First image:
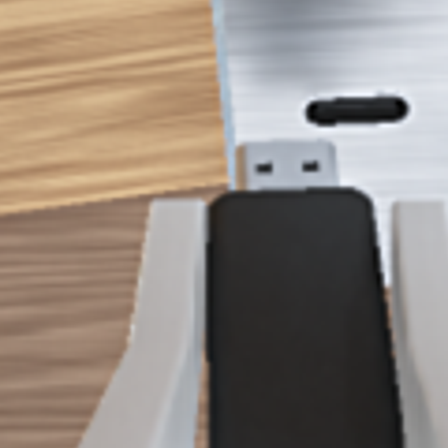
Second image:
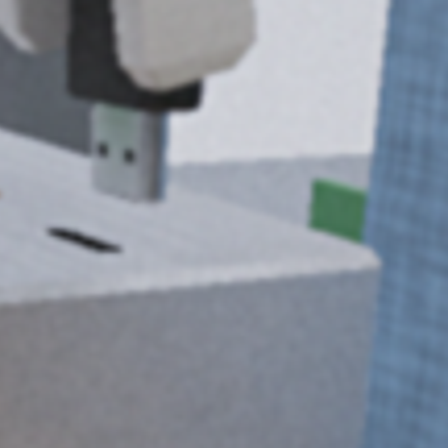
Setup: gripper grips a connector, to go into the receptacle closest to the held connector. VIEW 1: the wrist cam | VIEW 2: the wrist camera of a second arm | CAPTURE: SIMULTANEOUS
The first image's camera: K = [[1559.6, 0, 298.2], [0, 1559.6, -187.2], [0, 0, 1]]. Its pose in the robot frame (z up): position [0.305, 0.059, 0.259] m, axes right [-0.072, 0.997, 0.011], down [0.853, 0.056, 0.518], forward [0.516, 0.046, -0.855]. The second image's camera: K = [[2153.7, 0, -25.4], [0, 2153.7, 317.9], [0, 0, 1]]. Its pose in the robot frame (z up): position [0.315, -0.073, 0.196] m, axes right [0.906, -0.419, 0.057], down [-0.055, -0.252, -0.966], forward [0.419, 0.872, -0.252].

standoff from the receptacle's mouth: 4.8 mm
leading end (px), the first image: (285,149)
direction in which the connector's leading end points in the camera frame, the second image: [-0.03, 0.98, 0.21]
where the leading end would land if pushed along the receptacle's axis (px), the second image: (123,258)
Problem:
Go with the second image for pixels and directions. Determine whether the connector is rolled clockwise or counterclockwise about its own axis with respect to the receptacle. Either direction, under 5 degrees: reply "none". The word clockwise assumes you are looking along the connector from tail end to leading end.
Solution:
none
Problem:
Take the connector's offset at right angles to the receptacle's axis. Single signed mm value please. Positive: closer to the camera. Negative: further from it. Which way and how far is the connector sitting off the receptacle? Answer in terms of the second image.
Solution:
5.2
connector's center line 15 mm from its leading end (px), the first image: (295,293)
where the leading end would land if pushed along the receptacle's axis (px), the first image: (284,109)
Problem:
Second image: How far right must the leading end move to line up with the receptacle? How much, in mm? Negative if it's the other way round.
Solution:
-3.1
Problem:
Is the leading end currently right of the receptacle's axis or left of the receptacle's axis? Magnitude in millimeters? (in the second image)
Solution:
3.1 mm right
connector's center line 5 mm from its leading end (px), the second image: (131,130)
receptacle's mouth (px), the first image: (356,110)
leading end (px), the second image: (127,196)
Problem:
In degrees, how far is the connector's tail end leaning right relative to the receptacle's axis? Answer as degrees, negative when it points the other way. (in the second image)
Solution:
-1
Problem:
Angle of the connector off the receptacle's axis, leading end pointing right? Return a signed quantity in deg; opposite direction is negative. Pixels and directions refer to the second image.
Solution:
1
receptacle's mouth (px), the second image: (83,241)
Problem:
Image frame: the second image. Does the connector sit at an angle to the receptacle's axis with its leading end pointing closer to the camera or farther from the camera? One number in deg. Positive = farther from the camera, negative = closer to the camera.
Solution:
-2
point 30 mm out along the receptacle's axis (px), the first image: (375,412)
